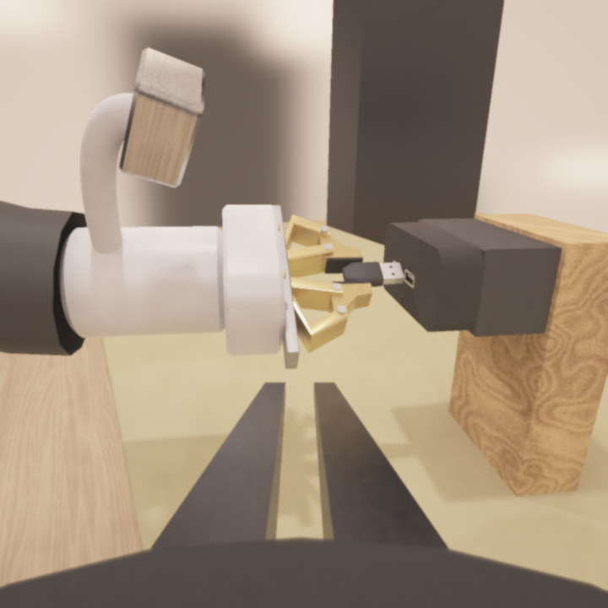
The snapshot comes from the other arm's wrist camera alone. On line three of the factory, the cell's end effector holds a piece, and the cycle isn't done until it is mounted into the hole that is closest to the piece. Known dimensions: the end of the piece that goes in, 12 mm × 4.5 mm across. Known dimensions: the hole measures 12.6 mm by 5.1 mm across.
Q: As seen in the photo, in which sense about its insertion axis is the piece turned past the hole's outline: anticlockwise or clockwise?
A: clockwise
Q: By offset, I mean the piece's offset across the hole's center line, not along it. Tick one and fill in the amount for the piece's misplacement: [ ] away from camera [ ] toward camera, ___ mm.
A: Away from camera, 2.9 mm
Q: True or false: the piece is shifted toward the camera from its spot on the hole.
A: False
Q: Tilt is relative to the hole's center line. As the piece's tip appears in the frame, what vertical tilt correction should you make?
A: Tip tilted down
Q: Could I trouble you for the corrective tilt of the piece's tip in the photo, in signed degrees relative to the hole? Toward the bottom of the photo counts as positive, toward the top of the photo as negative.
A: +2°
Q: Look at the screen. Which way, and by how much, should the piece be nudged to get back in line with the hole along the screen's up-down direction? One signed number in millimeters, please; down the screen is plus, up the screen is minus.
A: +3.4 mm
